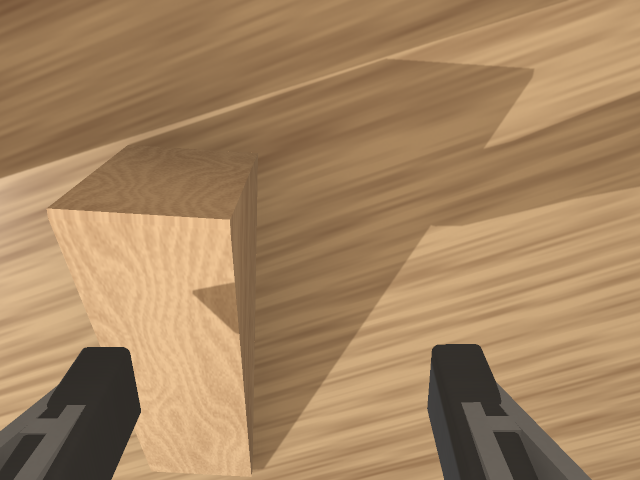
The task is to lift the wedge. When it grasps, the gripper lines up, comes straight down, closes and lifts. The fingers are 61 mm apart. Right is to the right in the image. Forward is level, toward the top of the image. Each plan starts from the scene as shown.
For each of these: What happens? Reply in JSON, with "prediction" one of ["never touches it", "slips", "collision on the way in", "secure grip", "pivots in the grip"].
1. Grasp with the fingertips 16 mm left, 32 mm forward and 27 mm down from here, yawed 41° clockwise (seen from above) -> {"prediction": "slips"}
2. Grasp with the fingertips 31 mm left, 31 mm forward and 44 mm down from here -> {"prediction": "secure grip"}
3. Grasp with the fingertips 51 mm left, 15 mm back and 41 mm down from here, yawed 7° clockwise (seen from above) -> {"prediction": "collision on the way in"}
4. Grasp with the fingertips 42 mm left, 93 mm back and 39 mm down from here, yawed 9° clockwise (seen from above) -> {"prediction": "never touches it"}
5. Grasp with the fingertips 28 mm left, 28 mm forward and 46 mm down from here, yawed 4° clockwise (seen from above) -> {"prediction": "secure grip"}
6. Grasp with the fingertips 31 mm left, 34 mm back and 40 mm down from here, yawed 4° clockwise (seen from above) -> {"prediction": "secure grip"}
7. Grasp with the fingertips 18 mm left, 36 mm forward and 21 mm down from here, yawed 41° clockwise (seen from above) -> {"prediction": "slips"}
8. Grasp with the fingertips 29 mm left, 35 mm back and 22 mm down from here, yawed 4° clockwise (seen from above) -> {"prediction": "never touches it"}
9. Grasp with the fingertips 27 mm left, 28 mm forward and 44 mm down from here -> {"prediction": "secure grip"}
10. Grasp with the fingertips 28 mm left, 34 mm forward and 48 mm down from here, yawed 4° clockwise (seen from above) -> {"prediction": "secure grip"}
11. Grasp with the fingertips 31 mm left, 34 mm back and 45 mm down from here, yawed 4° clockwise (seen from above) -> {"prediction": "secure grip"}
